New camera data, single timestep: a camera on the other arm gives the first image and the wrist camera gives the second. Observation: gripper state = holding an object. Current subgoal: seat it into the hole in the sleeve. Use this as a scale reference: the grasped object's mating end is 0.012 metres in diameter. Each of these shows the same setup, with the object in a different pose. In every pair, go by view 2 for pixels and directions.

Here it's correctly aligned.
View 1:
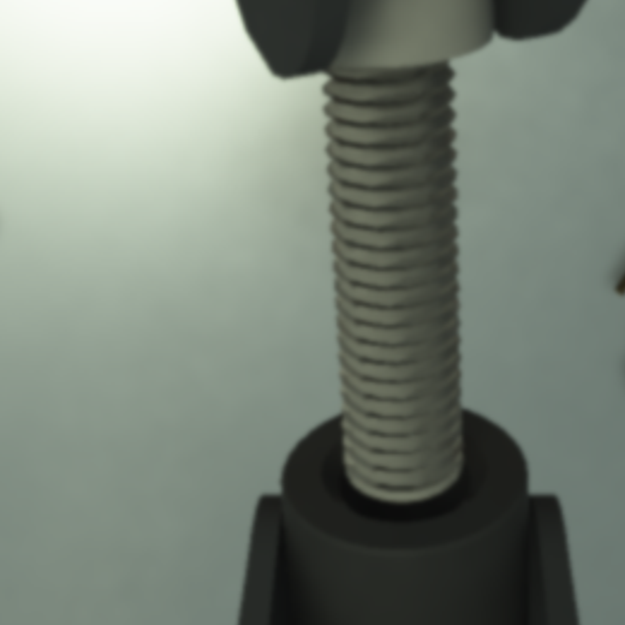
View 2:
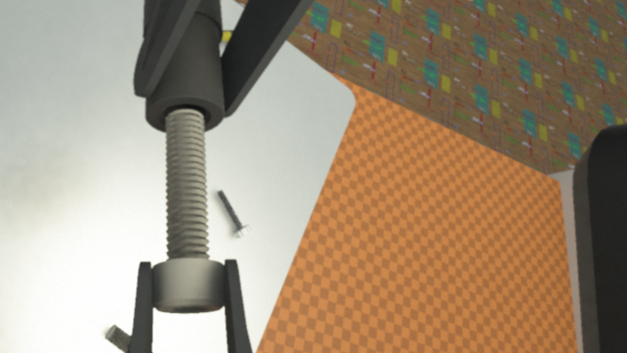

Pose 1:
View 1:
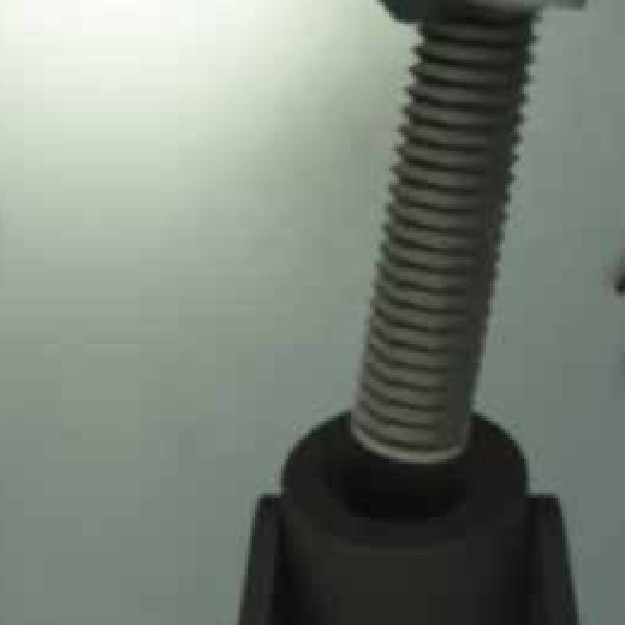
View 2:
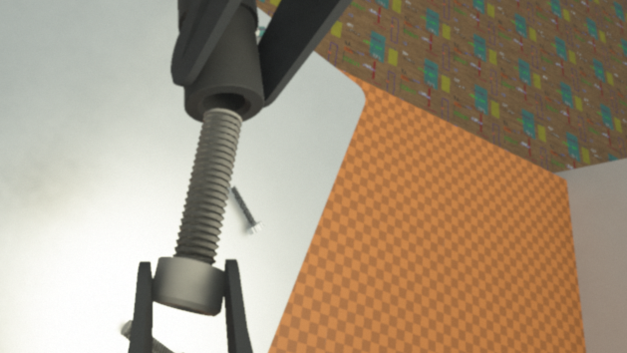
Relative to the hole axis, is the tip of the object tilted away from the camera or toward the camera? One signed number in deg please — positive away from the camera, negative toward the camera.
-2
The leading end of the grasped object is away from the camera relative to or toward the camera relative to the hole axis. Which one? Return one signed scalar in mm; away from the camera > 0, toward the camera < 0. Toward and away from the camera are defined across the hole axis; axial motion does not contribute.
-0.2
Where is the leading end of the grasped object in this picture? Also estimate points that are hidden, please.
[223, 117]
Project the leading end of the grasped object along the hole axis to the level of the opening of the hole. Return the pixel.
[222, 106]
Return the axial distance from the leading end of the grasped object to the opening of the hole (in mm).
3.7

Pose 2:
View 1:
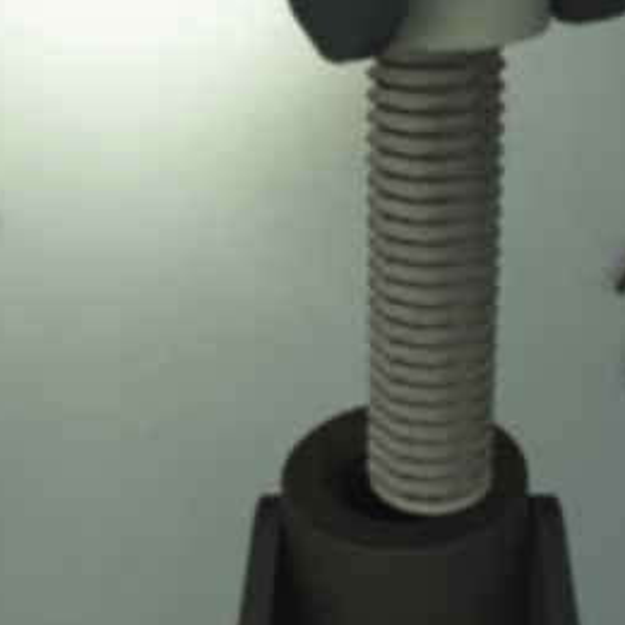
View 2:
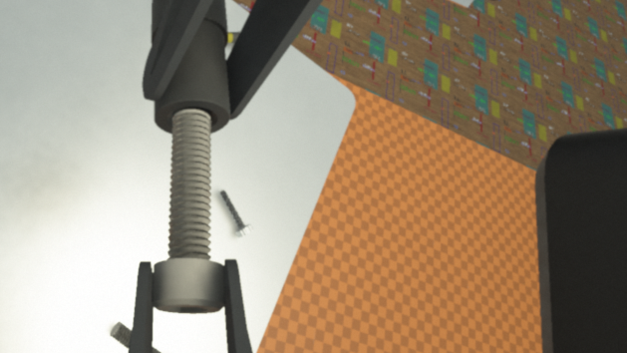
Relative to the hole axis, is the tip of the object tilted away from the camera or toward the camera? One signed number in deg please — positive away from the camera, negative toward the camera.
0
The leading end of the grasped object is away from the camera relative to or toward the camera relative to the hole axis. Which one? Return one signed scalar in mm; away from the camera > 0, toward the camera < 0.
-5.6
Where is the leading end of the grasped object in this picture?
[191, 118]
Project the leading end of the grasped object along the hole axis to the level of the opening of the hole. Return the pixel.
[191, 111]
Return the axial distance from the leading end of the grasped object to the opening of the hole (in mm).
2.5

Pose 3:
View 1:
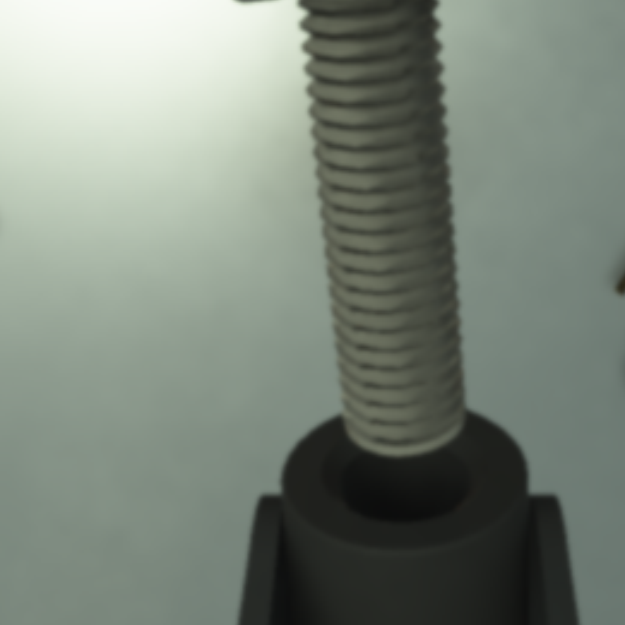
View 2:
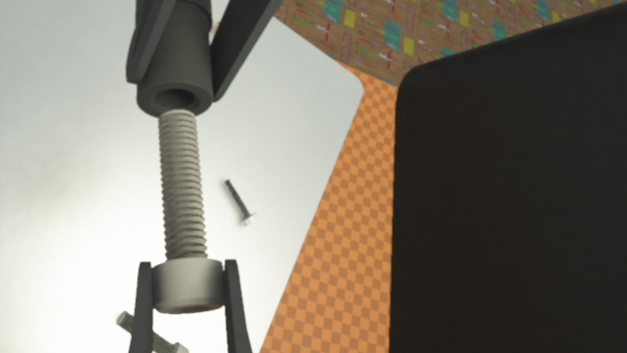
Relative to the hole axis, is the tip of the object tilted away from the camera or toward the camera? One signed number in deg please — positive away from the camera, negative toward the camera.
1
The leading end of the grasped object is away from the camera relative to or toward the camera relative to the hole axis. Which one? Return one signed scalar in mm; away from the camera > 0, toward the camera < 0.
-2.6
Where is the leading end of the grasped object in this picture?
[176, 118]
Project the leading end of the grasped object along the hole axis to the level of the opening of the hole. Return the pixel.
[176, 98]
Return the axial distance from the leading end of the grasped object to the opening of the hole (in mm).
7.3

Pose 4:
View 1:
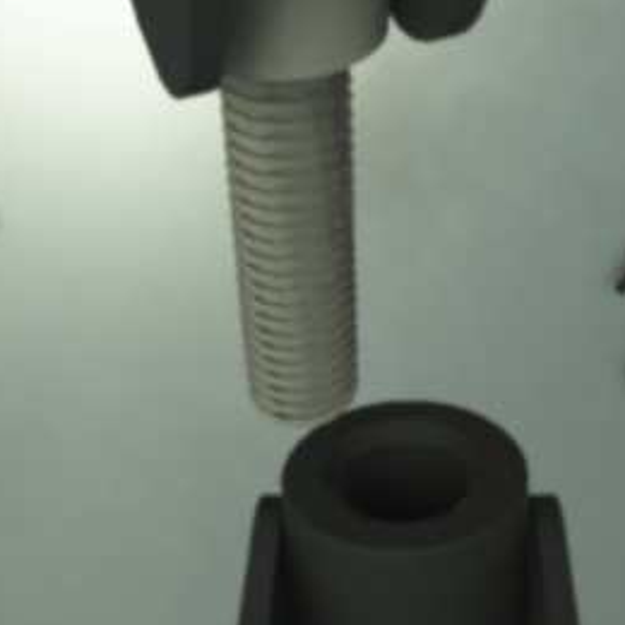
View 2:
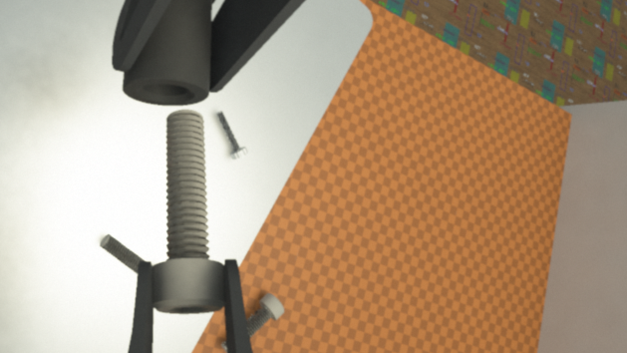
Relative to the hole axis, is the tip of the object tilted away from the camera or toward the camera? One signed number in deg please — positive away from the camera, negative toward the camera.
14
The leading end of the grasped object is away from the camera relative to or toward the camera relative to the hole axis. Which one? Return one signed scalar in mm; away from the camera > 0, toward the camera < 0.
13.4
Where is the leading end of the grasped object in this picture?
[184, 118]
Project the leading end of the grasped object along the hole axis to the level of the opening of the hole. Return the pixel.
[185, 108]
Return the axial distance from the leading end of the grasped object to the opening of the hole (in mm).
3.0
